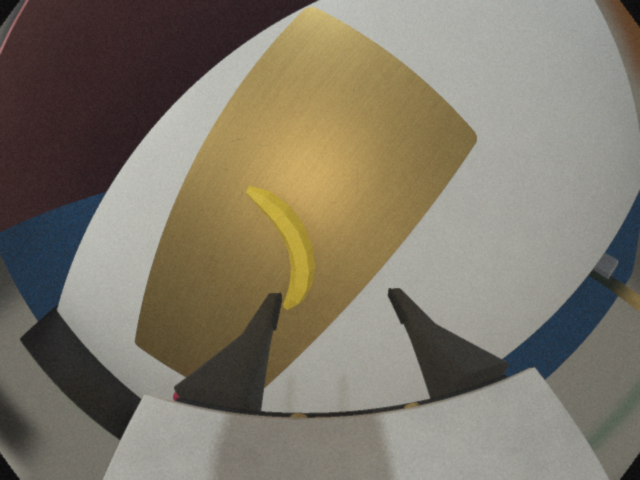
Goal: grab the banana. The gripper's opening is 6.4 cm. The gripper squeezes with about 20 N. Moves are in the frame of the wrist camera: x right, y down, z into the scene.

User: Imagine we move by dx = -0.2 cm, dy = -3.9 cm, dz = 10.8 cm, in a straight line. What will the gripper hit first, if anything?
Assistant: The banana

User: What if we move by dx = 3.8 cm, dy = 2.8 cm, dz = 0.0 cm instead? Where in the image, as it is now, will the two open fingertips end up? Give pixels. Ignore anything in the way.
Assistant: [345, 339] and [438, 328]

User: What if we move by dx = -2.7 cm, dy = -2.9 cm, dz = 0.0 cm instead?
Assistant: [237, 246] and [344, 243]

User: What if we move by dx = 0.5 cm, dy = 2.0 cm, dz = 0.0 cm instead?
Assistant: [291, 327] and [393, 321]

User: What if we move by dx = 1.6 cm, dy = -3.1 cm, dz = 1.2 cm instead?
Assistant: [308, 244] and [406, 241]

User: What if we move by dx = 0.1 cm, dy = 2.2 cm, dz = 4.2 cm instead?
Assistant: [291, 310] and [372, 307]

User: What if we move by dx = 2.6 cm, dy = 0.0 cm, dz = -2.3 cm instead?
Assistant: [326, 307] and [442, 297]

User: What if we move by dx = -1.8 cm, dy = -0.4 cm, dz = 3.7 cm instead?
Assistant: [266, 278] and [351, 276]

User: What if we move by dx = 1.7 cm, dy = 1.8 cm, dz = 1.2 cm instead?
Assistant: [311, 318] and [405, 312]
